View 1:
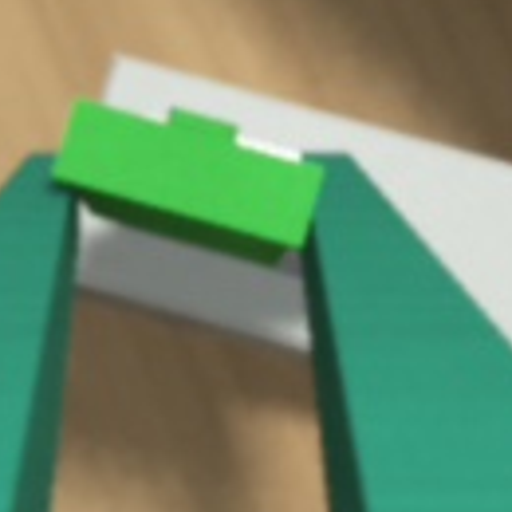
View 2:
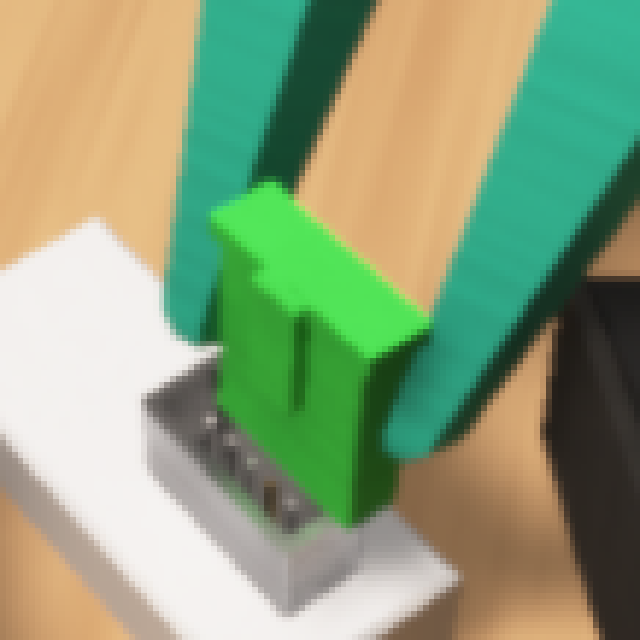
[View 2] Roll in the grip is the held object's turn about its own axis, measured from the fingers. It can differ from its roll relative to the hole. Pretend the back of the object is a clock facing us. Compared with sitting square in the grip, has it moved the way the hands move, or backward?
It has moved the way the hands move, 16°.

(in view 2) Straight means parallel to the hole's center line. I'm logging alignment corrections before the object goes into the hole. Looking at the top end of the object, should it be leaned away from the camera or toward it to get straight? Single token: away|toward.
toward

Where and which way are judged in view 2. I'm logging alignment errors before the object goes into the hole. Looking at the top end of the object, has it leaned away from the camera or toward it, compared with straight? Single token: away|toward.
away

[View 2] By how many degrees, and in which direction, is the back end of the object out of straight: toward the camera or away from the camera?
4°, away from the camera

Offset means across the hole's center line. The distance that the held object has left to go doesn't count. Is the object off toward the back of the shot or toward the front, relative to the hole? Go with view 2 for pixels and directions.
Toward the front

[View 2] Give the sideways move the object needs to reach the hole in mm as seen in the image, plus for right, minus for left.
-4.1 mm

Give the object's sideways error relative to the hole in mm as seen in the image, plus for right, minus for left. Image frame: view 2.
+4.1 mm

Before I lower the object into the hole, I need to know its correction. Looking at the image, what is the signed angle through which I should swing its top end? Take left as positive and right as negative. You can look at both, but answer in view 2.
2°

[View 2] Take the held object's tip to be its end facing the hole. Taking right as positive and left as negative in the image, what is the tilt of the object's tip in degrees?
-2°

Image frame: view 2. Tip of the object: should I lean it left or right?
Right.
